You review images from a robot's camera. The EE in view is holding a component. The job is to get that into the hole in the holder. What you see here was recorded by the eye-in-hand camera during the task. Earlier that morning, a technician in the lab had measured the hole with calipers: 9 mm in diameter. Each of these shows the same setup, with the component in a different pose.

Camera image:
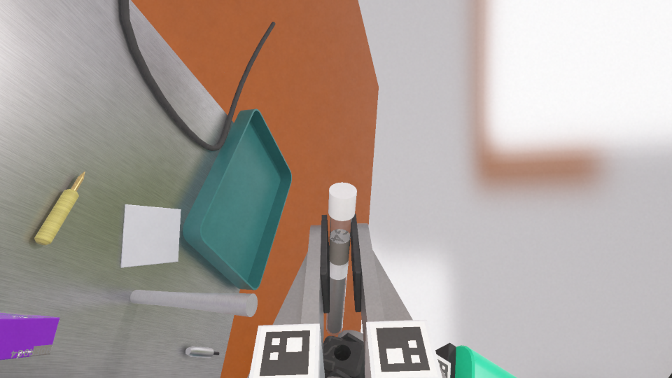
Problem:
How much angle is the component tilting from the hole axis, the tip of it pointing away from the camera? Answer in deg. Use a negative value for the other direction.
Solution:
+1
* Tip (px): (334, 328)

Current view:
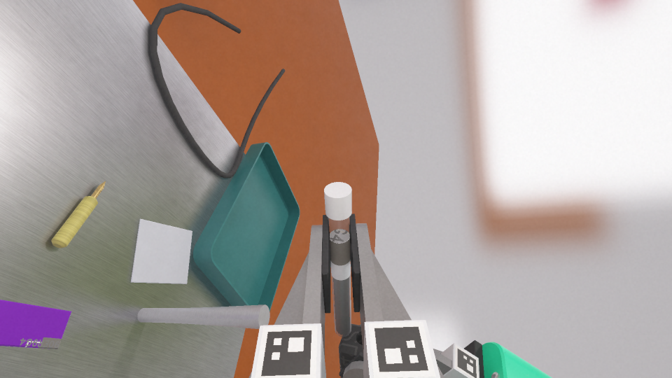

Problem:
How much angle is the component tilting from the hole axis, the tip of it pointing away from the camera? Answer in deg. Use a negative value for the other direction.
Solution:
+10
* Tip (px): (343, 330)

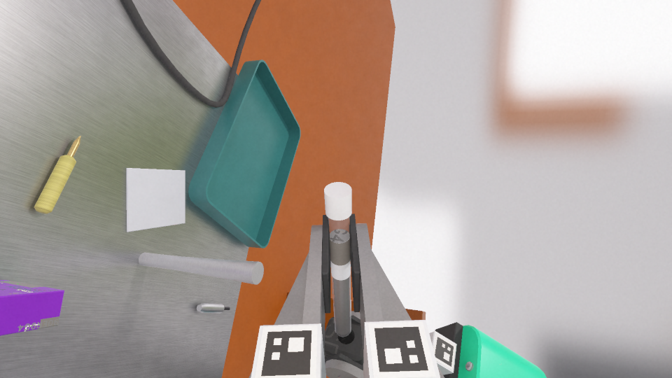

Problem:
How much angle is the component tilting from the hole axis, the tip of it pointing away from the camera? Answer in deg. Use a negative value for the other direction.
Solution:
-8
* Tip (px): (343, 330)

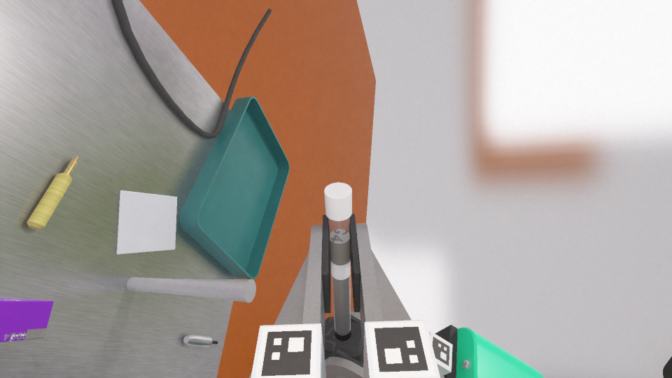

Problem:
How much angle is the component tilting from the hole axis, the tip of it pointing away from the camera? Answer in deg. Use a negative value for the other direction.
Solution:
0
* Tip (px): (342, 328)

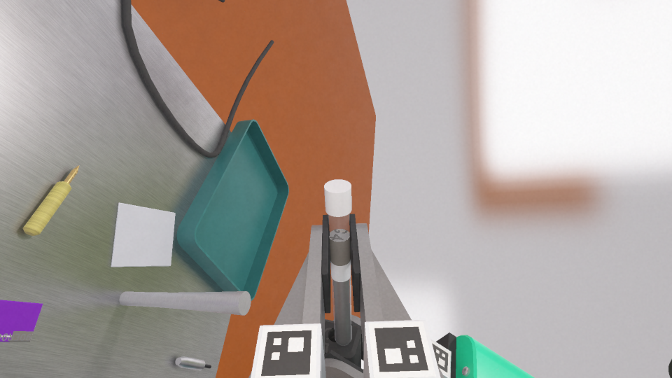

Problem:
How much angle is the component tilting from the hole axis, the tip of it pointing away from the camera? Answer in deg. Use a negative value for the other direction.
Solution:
0
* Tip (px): (343, 339)

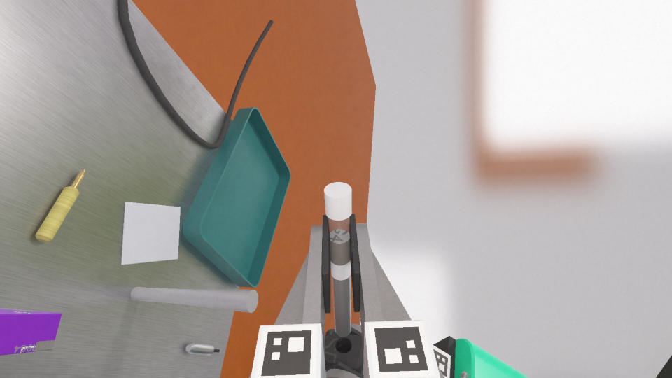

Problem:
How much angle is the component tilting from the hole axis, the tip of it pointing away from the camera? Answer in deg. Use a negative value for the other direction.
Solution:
0
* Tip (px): (343, 330)
